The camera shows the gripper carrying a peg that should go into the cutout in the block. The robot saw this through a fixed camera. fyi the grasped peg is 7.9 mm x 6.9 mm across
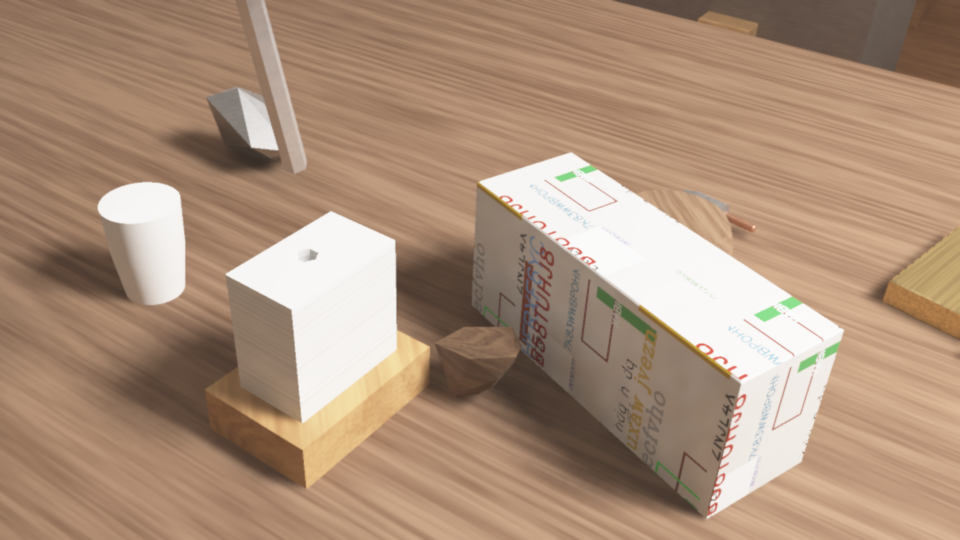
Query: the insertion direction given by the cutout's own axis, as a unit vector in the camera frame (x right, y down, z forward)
[-0.04, 0.82, 0.58]
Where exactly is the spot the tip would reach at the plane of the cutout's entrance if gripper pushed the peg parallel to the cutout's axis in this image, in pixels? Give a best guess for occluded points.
(302, 253)
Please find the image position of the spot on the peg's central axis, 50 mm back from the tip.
(257, 29)
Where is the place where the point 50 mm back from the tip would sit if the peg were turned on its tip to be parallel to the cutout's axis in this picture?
(283, 14)
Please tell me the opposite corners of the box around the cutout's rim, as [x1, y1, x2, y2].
[294, 248, 318, 261]
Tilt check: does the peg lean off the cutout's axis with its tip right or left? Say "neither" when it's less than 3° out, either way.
right
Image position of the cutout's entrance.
(306, 255)
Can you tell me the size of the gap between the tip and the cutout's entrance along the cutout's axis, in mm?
34 mm
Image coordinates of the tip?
(295, 165)
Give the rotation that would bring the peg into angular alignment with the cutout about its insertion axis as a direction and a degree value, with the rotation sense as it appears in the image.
clockwise 8 deg
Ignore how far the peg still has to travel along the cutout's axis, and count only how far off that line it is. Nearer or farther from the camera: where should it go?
nearer
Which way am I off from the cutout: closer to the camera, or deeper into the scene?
Deeper into the scene.
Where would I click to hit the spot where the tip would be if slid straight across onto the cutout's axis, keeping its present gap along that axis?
(299, 167)
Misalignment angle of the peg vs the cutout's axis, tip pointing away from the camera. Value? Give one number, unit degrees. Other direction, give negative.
9
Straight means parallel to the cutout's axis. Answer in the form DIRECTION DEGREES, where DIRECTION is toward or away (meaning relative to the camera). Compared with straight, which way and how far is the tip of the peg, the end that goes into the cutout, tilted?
away 9
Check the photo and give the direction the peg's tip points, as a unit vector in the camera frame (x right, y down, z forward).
[0.08, 0.70, 0.71]
